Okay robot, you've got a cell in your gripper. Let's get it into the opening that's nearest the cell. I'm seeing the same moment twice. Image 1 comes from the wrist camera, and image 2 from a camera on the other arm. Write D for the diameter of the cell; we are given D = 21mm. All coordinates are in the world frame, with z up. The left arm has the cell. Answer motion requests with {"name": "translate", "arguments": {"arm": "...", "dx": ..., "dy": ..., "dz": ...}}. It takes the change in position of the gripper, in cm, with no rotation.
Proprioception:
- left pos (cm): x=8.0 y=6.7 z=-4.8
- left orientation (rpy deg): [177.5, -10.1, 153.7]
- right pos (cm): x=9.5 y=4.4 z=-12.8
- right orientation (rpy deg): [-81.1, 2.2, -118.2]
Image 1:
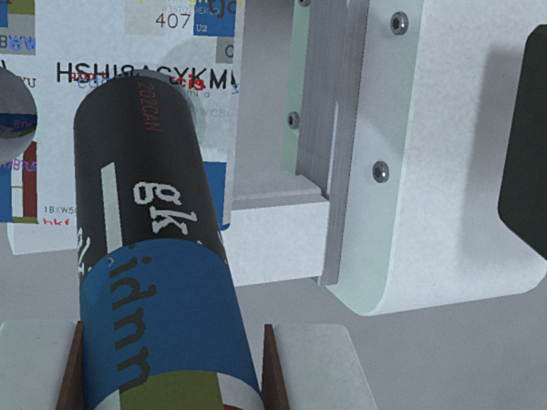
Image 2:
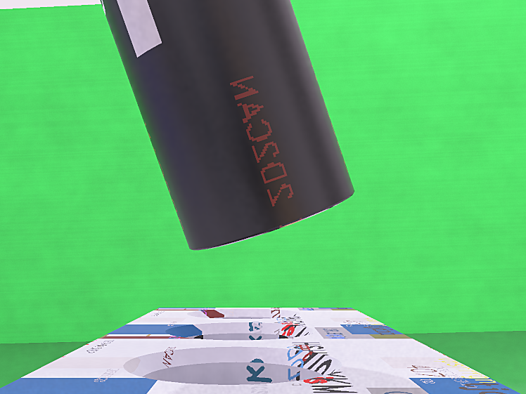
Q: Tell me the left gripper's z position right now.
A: -4.8 cm
